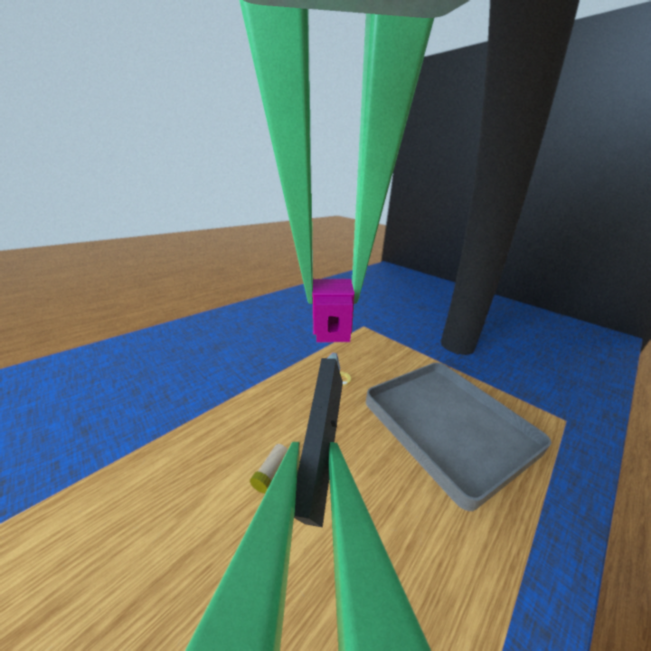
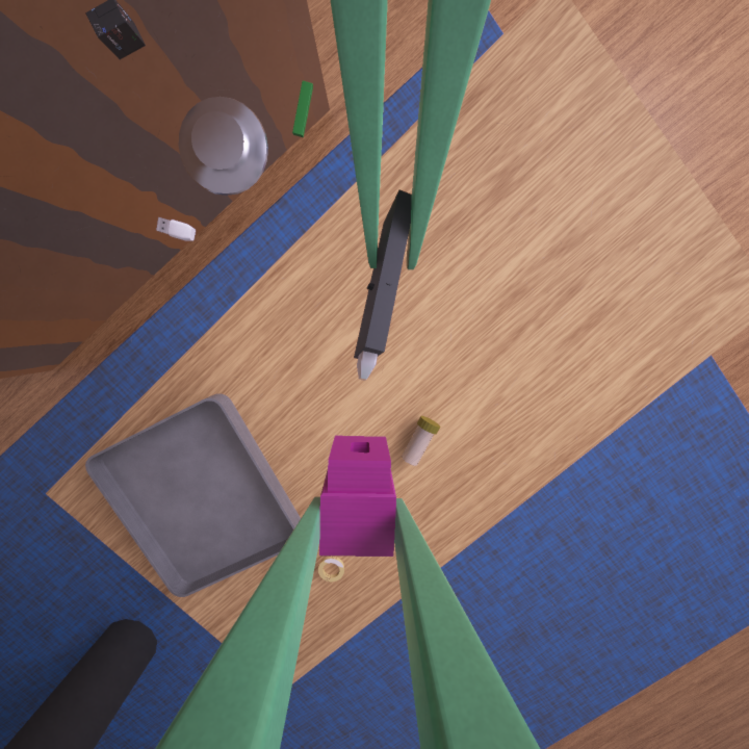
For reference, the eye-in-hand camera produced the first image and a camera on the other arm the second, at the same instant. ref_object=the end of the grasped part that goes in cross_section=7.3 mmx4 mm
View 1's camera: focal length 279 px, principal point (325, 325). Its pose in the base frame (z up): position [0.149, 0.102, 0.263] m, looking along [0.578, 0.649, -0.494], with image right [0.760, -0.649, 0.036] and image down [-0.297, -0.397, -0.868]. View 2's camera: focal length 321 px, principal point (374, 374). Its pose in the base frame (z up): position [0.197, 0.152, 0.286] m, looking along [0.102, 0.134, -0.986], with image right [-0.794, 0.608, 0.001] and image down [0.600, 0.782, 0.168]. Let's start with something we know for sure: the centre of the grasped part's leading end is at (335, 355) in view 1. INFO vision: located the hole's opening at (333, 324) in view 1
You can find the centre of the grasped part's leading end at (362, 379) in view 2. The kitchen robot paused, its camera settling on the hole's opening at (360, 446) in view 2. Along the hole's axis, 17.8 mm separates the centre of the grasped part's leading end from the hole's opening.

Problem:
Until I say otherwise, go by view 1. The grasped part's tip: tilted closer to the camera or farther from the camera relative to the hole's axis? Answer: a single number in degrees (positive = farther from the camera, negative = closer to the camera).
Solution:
-17
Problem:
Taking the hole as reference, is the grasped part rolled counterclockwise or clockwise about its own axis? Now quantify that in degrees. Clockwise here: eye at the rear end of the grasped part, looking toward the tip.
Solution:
Counterclockwise, 11°
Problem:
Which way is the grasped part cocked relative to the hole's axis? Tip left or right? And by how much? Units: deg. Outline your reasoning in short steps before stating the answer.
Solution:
Tip at (335, 355)
50 mm back along its center line: (308, 513)
If it were straight, that would be at (345, 495)
The difference has a component of 41.5 px left
At about 4.16 px/mm, that's 41.5 / 4.16 = 10.0 mm
Its rear end leans asin(10.0 / 50) = 12° that way, so its tip points right
=> Right, 12°
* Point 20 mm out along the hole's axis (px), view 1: (336, 353)
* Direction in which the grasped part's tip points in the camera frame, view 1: [0.16, -0.75, 0.64]
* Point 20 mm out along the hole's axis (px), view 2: (362, 372)
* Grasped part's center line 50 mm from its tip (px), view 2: (397, 215)
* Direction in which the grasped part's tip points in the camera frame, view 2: [-0.20, 0.96, -0.18]
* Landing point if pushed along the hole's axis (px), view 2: (360, 443)
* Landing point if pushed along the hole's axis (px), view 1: (333, 329)
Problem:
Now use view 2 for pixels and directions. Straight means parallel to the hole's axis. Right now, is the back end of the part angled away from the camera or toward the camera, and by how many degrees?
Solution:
Away from the camera, 18 degrees
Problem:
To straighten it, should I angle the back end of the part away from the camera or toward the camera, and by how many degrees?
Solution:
Toward the camera, 18 degrees
